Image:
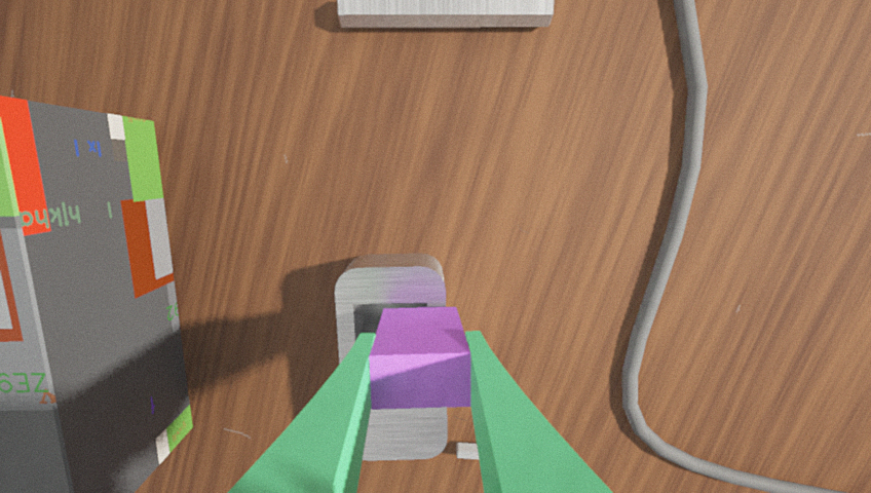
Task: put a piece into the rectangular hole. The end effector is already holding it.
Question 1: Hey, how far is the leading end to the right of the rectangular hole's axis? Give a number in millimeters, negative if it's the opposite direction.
9.7

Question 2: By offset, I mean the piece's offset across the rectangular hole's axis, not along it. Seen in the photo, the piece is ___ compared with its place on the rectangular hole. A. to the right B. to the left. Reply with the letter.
A

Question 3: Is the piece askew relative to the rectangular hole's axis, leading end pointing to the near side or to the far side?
far side

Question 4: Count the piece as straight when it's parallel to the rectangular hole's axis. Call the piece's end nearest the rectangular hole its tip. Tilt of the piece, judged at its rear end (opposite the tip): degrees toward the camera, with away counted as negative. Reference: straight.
4°
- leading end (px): (420, 327)
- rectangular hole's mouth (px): (390, 323)
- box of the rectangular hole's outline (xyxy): [352, 302, 427, 344]
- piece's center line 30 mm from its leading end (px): (420, 366)
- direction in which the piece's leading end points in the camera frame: [-0.03, -0.13, 0.99]
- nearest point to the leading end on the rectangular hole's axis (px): (390, 327)
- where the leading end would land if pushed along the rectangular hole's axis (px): (420, 323)
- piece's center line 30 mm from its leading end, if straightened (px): (419, 373)
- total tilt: 4 degrees
